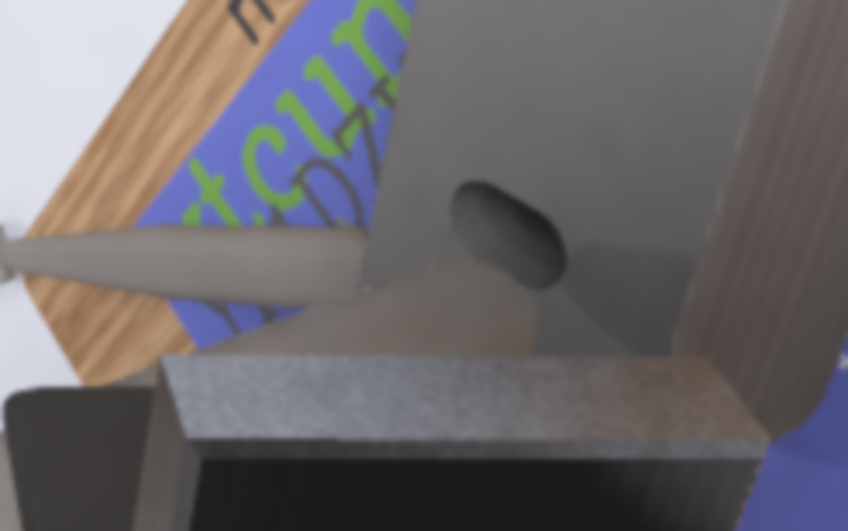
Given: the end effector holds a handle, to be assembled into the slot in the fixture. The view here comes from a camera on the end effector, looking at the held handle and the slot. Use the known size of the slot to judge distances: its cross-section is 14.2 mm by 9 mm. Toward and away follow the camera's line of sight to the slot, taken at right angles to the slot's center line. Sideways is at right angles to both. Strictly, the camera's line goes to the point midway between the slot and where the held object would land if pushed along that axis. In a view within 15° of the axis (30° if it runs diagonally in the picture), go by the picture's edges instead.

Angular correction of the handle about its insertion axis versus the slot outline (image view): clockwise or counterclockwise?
counterclockwise
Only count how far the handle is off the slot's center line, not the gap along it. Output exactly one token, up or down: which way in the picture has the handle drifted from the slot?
down
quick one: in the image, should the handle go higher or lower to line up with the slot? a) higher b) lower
a
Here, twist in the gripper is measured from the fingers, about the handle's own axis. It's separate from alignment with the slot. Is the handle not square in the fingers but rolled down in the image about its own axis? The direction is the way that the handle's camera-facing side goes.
yes
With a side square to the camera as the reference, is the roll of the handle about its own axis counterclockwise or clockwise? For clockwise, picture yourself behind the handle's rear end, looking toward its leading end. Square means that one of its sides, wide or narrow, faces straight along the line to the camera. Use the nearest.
counterclockwise
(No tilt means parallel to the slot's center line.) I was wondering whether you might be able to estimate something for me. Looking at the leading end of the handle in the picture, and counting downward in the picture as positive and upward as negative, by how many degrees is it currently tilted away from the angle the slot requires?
+3°
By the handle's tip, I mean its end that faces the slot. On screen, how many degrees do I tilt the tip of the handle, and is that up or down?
3°, up
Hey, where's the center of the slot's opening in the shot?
(506, 234)
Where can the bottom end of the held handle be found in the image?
(511, 302)
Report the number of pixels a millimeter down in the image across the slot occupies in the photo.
10.2
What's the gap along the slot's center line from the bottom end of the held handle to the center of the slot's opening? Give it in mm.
5.4 mm
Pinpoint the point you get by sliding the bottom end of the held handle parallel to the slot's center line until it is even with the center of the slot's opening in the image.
(546, 285)
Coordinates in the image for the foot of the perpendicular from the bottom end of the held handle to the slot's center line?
(470, 250)
